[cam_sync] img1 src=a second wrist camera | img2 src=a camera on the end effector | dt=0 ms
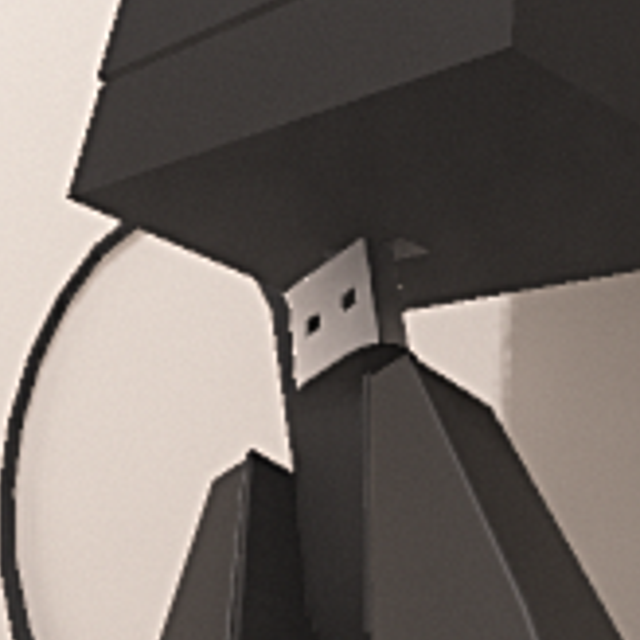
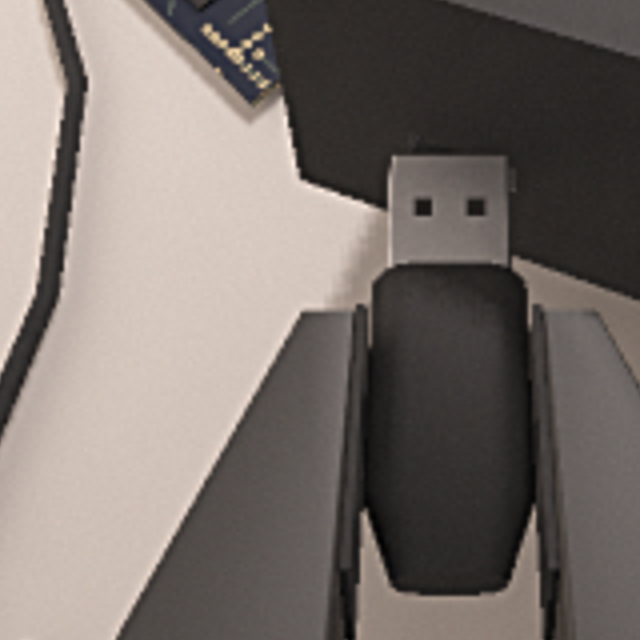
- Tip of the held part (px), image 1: (340, 268)
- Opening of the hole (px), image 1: (374, 252)
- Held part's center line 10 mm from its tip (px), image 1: (351, 359)
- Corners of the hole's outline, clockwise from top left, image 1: (321, 253), (397, 236), (430, 252), (353, 268)
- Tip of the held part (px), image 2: (449, 165)
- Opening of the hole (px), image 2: (462, 162)
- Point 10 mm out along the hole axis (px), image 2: (427, 247)
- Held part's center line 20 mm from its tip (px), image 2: (449, 369)
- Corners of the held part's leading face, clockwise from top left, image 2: (391, 153), (507, 153), (506, 176), (392, 176)
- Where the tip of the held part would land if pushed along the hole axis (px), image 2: (460, 139)
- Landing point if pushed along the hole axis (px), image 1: (344, 239)
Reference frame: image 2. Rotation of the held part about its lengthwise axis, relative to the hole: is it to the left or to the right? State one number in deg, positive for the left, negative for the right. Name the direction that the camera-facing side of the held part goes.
-3
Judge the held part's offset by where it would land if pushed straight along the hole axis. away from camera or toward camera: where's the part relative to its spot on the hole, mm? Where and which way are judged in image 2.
toward camera, 4 mm
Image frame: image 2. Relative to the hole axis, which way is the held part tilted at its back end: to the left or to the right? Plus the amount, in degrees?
Right, 21 degrees
